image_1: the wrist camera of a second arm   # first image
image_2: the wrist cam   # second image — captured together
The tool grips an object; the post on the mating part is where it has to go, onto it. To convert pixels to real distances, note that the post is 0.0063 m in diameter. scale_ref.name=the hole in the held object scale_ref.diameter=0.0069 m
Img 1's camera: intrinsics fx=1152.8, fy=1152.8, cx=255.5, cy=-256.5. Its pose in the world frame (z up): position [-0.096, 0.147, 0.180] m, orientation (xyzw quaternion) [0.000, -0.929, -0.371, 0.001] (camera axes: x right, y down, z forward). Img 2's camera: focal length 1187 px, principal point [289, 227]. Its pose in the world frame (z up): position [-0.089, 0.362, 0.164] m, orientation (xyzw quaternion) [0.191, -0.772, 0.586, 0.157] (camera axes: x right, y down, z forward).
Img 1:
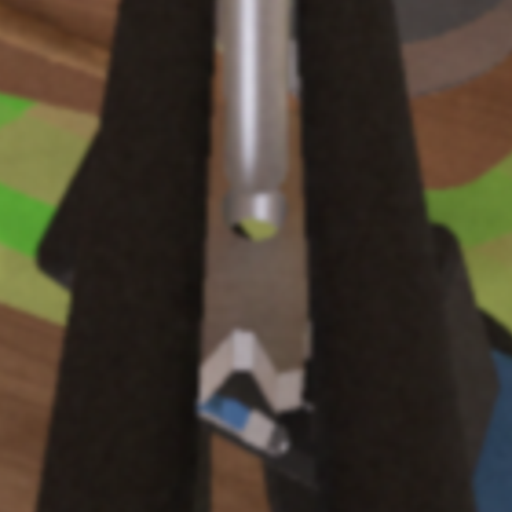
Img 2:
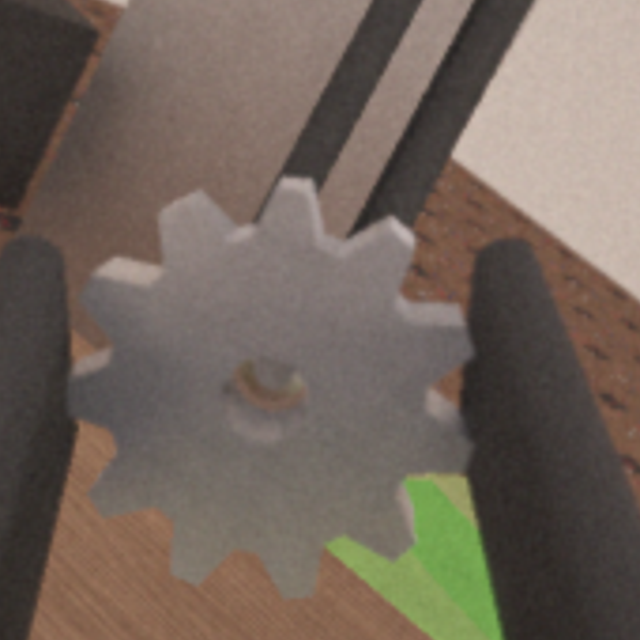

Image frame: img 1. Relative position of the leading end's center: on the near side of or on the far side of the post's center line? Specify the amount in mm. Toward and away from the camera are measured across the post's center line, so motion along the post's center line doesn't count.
0.5 mm to the near side

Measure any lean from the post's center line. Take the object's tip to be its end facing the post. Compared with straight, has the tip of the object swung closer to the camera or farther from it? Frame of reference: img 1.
closer

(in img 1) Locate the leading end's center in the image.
[254, 208]

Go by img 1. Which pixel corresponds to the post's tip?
[255, 178]

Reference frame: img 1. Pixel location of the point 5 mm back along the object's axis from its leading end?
[253, 233]

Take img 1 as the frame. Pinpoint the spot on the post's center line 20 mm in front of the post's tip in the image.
[255, 293]

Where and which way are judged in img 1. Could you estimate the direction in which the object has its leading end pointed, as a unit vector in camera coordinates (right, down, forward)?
[0.02, -0.79, -0.61]

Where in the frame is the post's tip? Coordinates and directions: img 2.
[274, 369]

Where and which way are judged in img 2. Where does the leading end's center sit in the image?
[273, 372]

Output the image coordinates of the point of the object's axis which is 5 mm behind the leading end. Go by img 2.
[268, 388]

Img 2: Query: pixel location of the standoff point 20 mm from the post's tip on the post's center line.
[267, 418]

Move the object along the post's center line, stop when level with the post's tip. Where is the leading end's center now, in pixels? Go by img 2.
[275, 363]

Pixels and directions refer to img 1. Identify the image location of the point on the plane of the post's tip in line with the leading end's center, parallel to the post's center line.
[254, 181]
